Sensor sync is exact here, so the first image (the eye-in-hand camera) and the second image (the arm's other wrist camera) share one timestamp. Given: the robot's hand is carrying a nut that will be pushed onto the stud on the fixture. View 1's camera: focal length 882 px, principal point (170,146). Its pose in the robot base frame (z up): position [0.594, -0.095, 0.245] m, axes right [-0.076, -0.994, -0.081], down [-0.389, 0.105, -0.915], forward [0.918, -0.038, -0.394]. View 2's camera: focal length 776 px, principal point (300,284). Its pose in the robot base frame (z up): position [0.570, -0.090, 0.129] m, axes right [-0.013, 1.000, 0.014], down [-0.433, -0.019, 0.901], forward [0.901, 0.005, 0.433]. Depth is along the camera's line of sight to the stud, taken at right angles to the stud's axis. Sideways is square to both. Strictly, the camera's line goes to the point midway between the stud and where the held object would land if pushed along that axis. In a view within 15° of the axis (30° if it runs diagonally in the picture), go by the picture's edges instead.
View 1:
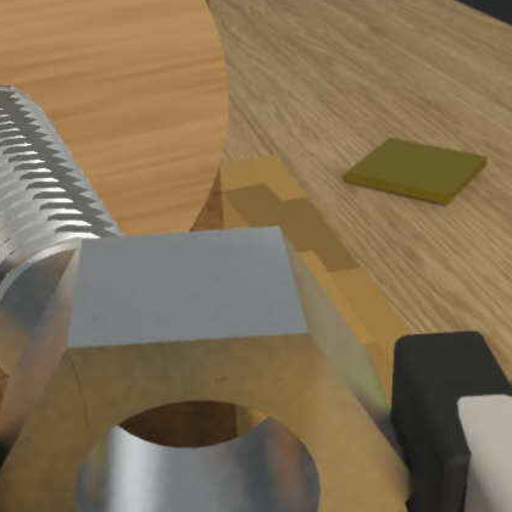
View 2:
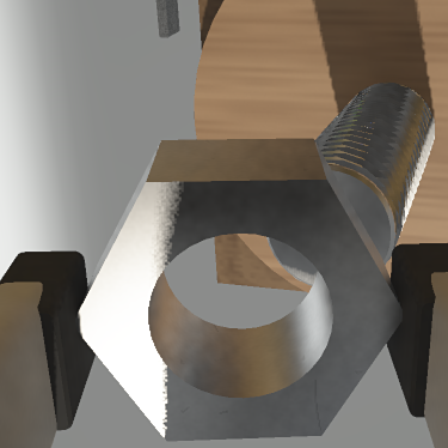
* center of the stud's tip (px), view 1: (74,321)
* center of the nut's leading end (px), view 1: (189,369)
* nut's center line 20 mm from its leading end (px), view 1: (197,495)
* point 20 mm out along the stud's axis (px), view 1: (116,413)
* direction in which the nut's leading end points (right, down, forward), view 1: [-0.02, -0.40, 0.92]
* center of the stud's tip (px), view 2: (327,231)
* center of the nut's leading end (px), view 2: (241,259)
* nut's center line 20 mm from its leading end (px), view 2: (241,318)
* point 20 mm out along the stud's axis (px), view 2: (299,279)
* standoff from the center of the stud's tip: 15.6 mm
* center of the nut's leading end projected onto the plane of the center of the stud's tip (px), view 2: (269,224)
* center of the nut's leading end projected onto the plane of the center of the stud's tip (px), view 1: (149,304)

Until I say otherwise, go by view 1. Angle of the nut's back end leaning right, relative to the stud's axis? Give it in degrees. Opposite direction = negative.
-17

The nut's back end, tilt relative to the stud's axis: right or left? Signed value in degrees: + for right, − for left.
-17
